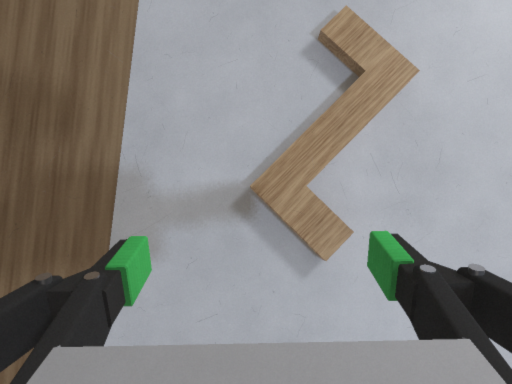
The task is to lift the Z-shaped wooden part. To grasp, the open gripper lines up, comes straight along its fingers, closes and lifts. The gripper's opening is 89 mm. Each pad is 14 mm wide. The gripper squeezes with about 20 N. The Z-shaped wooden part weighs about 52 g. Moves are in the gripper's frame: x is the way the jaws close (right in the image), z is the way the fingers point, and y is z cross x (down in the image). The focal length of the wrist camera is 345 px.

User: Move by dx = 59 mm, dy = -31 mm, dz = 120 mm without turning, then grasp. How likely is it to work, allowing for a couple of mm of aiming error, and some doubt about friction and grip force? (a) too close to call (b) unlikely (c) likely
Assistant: b

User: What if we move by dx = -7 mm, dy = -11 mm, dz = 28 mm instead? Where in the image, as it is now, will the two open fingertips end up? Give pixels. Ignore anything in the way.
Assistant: (150, 206) and (337, 202)

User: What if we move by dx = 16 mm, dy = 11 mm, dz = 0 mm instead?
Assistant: (192, 277) and (405, 272)
